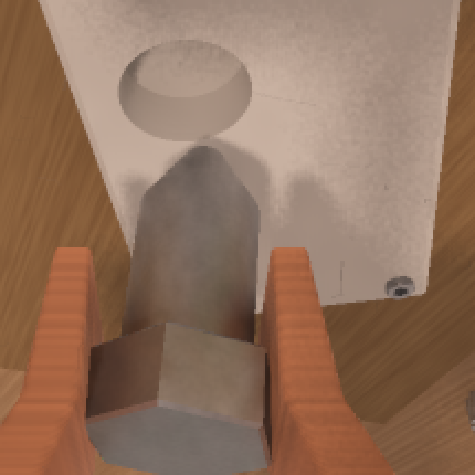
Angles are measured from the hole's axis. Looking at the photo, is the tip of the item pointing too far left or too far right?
It's pointing too far right.
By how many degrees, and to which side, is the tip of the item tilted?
7° to the right
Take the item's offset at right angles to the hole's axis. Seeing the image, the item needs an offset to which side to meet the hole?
The left
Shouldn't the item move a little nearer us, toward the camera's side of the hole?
Yes
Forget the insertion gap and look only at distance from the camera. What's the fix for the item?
Move it toward the camera.
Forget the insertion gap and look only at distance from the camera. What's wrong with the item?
Too far from the camera.
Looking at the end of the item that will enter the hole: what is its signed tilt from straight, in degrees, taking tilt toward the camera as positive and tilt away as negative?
3°
